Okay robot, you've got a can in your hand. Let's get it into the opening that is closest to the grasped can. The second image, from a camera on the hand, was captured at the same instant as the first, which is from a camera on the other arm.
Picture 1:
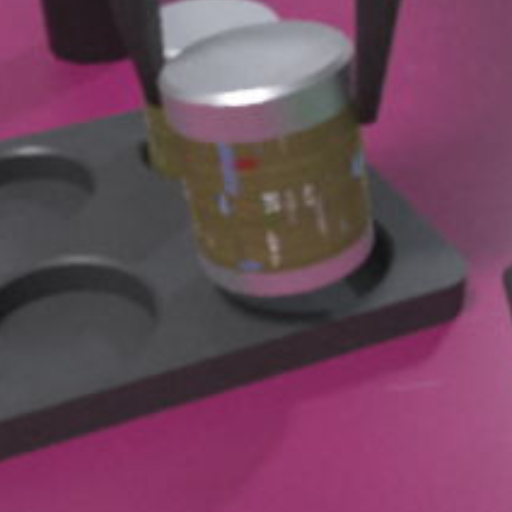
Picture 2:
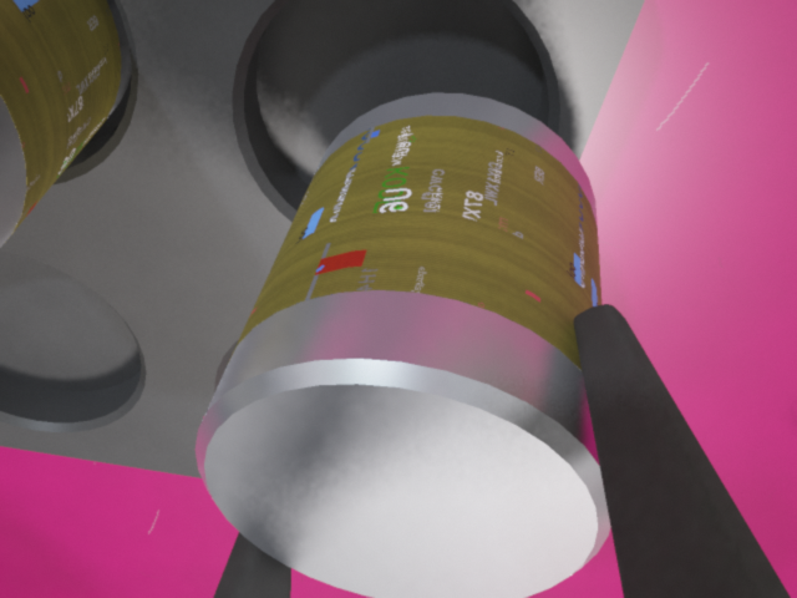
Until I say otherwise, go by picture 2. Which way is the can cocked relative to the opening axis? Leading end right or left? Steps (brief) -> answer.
Leading end at (451, 219)
50 mm back along its center line: (414, 410)
If it were straight, that would be at (454, 399)
The difference has a component of 39.5 px left
At about 6.55 px/mm, that's 39.5 / 6.55 = 6.0 mm
Its back end leans asin(6.0 / 50) = 7° that way, so its leading end points right
Answer: right

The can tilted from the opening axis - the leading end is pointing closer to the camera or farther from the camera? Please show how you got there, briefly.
If it were straight, the can would be seen about 33° from end-on
It's seen about 37° from end-on
Its back end leans 37 - 33 = 4° farther from the camera, so its leading end points closer to the camera
Answer: closer

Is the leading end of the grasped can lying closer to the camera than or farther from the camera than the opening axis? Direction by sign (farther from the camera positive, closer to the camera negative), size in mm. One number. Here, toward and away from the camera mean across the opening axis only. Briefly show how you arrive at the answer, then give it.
Picture 2: leading end at (451, 219), opening at (394, 127)
Picture 1: leading end at (286, 249), opening at (298, 250)
Let g be the gap along the axis, d the offset away from picture 2's camera, and s the offset to the right in picture 2
s ≈ 12.3 mm
In picture 2 it looks 16.7 mm out along the axis: 0.44 g + 0.9 d - 0.08 s = 16.7
In picture 1 it looks 0.5 mm out along the axis: 0.8 g - 0.34 d - 0.49 s = 0.5
Solving: g = 13.7 mm, d = 13.0 mm
Answer: 13.0
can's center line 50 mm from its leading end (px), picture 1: (262, 111)
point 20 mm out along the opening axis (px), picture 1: (298, 203)
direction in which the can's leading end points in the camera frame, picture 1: [0.18, 0.81, 0.55]
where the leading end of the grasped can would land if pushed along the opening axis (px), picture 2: (450, 185)
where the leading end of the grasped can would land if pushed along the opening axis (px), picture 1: (287, 281)

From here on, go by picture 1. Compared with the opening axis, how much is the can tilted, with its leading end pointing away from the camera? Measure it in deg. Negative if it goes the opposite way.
-4

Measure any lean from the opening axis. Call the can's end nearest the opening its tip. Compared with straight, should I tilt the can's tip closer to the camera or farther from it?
Farther from the camera.
